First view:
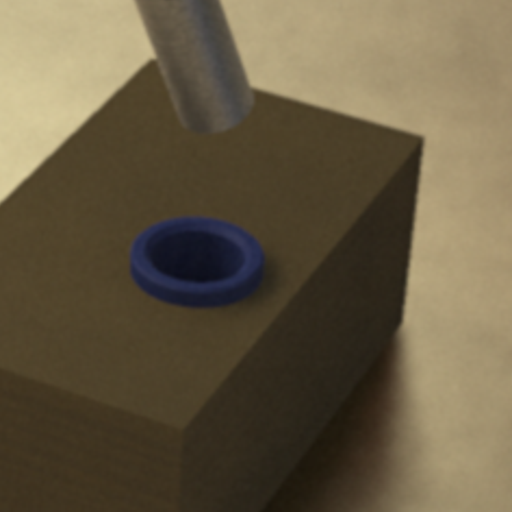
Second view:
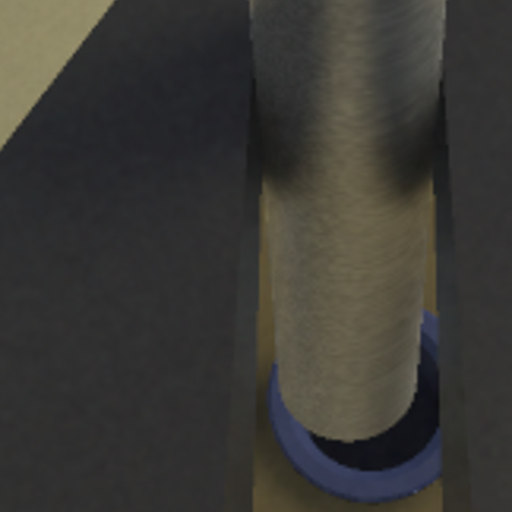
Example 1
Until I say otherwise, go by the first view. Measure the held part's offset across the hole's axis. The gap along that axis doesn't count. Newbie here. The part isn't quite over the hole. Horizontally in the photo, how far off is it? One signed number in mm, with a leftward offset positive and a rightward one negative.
-1.5 mm
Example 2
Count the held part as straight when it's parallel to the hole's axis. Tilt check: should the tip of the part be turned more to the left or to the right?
left
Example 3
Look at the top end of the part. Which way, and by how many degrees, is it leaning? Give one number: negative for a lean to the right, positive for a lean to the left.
+18°
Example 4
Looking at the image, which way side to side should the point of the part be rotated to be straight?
Left
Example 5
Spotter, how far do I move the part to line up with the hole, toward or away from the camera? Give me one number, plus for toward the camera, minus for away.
-1.0 mm
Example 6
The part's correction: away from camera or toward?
Away from the camera.
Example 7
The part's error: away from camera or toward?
Toward the camera.
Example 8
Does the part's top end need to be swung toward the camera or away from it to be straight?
The top end needs to be swung away from the camera.
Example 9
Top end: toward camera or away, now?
toward
